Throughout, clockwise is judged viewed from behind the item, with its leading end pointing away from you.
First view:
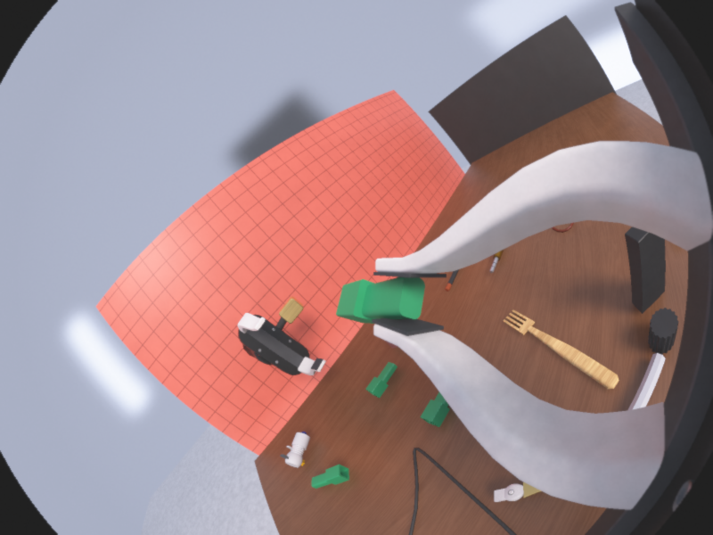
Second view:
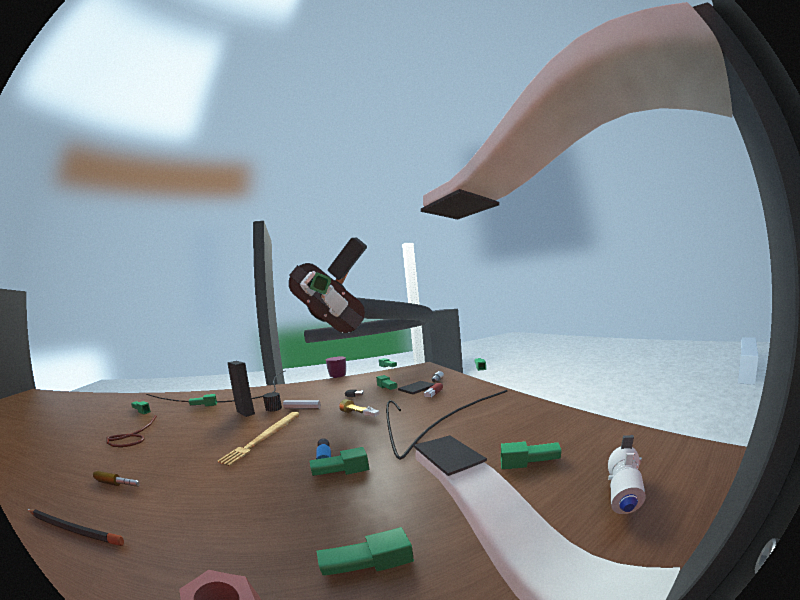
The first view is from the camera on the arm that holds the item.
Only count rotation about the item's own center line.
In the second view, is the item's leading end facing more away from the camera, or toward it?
Toward
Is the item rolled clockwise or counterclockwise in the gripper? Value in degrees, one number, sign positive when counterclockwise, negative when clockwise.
-18
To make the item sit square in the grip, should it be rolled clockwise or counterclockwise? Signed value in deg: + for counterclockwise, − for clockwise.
+18
